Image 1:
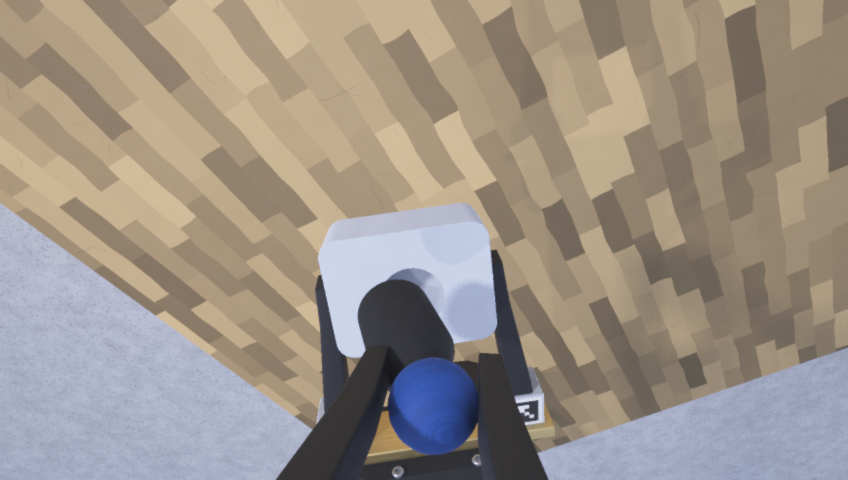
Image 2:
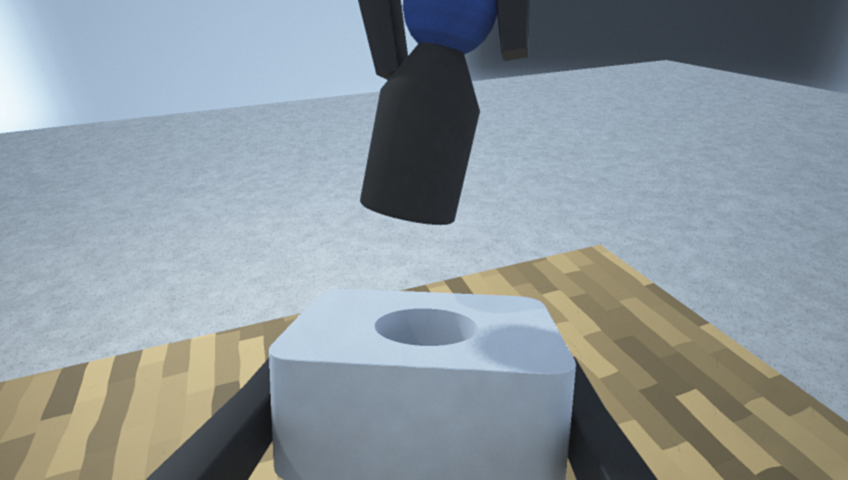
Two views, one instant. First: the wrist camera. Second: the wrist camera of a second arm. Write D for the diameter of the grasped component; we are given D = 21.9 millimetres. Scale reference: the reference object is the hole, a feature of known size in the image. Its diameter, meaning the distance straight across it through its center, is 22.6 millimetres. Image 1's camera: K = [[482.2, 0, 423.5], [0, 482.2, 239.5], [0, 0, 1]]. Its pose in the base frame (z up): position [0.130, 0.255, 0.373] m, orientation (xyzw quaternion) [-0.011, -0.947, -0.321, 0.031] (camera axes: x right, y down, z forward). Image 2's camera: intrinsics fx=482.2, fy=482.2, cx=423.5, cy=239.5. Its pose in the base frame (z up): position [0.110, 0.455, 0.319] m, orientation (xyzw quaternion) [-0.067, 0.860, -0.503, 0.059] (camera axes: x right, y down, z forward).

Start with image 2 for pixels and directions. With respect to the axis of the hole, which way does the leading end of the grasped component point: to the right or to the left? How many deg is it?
Left, 11°
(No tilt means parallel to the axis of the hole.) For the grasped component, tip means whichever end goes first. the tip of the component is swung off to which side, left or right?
left
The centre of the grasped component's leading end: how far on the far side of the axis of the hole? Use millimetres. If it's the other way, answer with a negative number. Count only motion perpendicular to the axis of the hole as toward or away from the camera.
+8.1
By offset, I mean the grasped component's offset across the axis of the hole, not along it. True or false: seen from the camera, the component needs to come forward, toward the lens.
True
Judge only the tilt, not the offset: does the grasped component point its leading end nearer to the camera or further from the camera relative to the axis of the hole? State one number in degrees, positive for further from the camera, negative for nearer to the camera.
+2
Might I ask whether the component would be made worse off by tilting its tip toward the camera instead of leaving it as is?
No
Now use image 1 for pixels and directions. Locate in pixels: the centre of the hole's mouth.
(412, 298)
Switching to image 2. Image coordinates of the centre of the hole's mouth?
(426, 325)
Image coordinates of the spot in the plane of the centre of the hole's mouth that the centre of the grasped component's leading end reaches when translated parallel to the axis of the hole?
(405, 312)
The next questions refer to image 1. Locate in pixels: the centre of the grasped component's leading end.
(394, 312)
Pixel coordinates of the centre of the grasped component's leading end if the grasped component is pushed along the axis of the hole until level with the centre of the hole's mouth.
(393, 280)
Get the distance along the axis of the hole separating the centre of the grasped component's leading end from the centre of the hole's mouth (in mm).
23.8 mm
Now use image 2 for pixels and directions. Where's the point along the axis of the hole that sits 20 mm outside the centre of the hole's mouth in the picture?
(428, 235)
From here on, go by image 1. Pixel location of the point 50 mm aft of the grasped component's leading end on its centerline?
(441, 423)
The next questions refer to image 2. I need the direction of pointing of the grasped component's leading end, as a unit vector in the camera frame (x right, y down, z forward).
[-0.21, 0.95, 0.22]
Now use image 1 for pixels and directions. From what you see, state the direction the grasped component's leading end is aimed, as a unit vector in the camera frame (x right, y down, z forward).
[-0.25, -0.31, 0.92]
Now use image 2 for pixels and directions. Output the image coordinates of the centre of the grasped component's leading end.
(407, 212)
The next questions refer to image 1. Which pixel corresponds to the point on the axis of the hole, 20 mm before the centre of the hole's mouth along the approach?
(414, 326)
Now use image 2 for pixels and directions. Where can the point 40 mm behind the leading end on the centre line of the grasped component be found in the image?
(445, 26)
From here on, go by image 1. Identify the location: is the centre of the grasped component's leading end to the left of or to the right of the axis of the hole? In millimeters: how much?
Left, 6.1 mm
